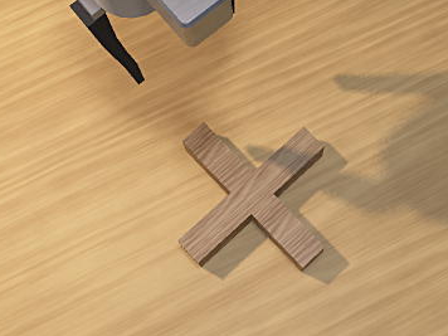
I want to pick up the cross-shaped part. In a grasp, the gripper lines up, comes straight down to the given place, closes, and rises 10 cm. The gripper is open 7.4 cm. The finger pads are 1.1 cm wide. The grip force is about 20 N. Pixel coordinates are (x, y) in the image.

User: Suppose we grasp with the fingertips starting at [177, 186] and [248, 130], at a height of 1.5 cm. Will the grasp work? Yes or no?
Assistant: Yes
